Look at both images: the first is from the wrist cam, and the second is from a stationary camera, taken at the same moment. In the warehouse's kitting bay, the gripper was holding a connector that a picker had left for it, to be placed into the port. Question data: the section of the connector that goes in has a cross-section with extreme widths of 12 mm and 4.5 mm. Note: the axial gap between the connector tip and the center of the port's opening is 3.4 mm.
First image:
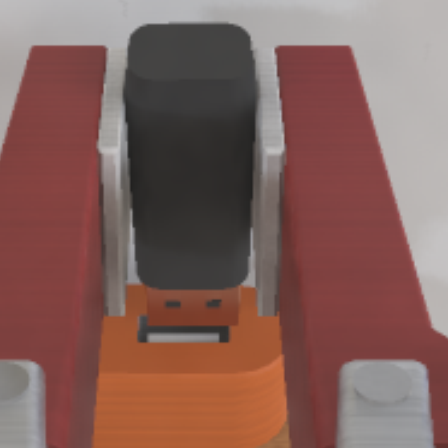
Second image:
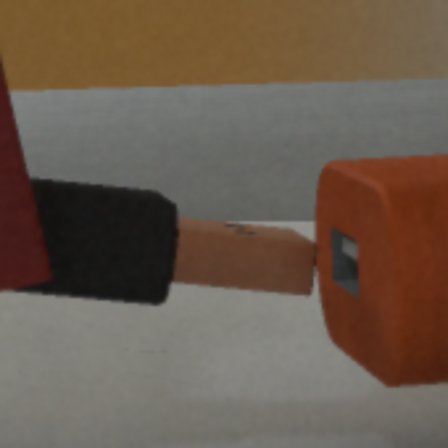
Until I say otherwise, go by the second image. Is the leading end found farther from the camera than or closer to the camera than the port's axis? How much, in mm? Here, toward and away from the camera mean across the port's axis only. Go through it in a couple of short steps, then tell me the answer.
The second image: leading end at (302, 261), port at (344, 261)
The first image: leading end at (193, 312), port at (183, 328)
Let g be the gap along the axis, d the offset away from the second image's camera, and s the offset downward in the second image
s ≈ -0.2 mm
In the second image it looks 3.6 mm out along the axis: 0.98 g + 0.18 d = 3.6
In the first image it looks 1.3 mm across the axis (right is positive): 0.99 d - 0.12 s = 1.3
Solving: g = 3.4 mm, d = 1.3 mm
So: farther, 1.3 mm
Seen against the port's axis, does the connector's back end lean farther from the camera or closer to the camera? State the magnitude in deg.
closer, 2 deg
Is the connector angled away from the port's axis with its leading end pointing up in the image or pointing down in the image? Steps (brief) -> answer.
Leading end at (302, 261)
20 mm back along its center line: (68, 238)
If it were straight, that would be at (67, 276)
The difference has a component of 37.9 px up in the image
At about 11.93 px/mm, that's 37.9 / 11.93 = 3.2 mm
Its back end leans asin(3.2 / 20) = 9° that way, so its leading end points down in the image
So: down
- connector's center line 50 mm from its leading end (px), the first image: (189, 62)
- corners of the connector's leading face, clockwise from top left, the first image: (148, 298), (238, 297), (238, 326), (148, 327)
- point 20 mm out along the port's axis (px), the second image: (109, 275)
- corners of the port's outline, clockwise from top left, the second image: (330, 225), (356, 240), (359, 299), (332, 280)
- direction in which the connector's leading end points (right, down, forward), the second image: [0.96, 0.10, 0.25]
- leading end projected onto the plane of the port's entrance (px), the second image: (341, 259)
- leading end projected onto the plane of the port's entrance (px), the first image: (193, 328)
